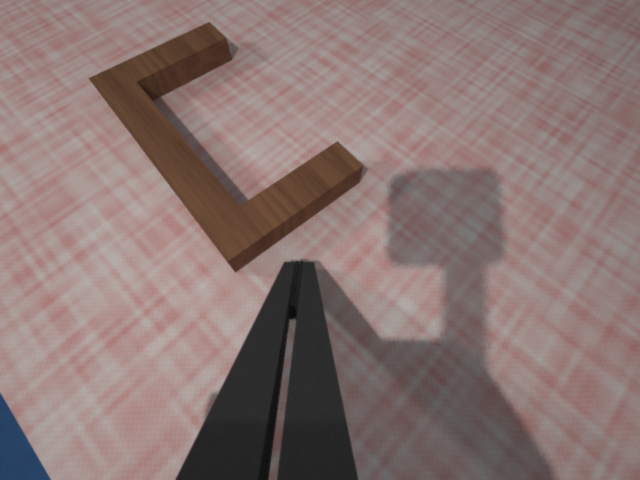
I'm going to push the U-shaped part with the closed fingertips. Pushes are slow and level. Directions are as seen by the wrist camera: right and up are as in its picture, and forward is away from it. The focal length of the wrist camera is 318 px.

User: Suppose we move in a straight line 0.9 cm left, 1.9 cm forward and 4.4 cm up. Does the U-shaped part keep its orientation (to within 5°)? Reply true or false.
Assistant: false

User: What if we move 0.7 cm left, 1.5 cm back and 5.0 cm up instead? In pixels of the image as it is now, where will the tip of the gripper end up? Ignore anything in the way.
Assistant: (282, 159)

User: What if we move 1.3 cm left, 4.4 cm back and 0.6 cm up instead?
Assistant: (254, 261)

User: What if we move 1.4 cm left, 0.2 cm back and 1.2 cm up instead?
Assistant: (269, 243)
